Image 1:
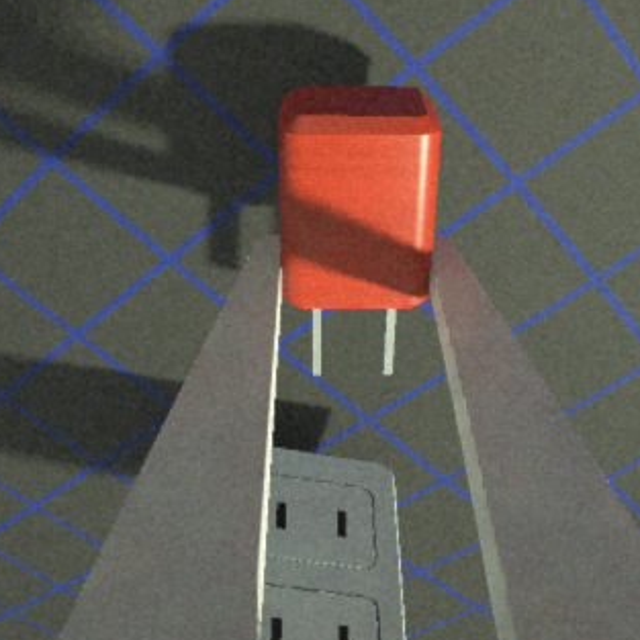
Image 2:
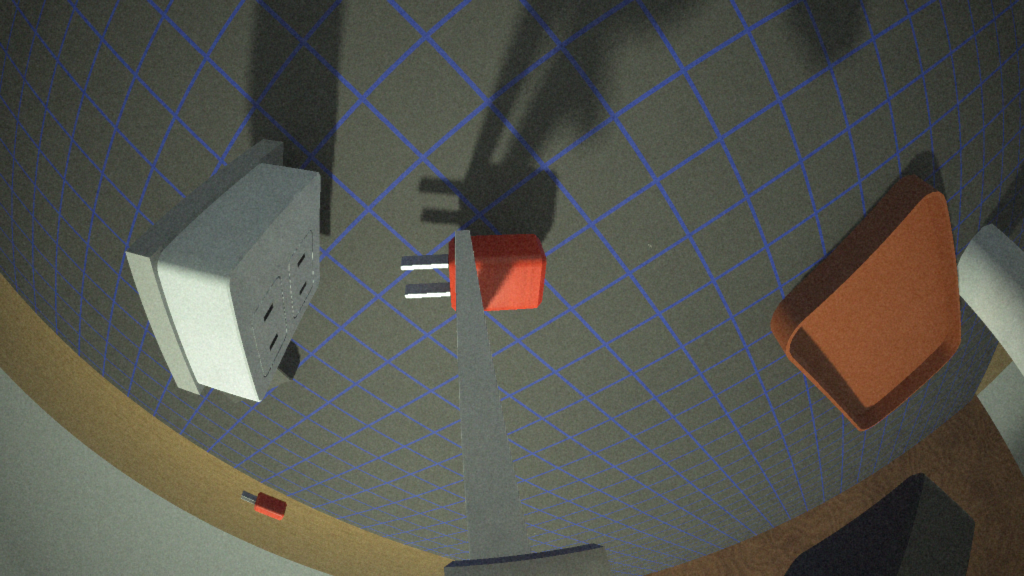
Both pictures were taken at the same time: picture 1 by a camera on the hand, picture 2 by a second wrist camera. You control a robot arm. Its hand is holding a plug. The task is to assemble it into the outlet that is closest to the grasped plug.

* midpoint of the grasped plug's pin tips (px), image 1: (351, 365)
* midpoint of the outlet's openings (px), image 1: (311, 519)
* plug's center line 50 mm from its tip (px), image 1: (358, 103)
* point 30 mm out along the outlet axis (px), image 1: (348, 424)
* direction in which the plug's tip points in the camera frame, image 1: [0.00, 0.87, 0.48]
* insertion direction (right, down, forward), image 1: [-0.22, 0.79, 0.57]
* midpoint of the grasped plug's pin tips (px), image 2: (403, 277)
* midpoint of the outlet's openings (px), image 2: (302, 274)
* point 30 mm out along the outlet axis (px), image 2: (381, 291)
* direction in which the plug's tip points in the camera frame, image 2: [-0.99, 0.05, -0.14]
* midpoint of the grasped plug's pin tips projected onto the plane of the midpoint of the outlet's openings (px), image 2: (311, 258)
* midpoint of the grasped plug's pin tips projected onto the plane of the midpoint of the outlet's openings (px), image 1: (308, 484)
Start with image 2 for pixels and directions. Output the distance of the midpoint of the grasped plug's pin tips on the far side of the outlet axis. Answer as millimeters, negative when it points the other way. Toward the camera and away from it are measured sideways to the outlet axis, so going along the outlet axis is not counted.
6.6
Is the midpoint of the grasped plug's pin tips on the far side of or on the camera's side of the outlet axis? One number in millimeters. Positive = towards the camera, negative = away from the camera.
-6.6
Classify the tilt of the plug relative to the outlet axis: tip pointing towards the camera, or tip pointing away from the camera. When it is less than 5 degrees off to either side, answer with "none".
none
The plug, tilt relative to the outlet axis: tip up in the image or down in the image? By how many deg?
down, 14 degrees
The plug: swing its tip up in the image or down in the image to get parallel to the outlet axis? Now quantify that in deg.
up, 14 degrees
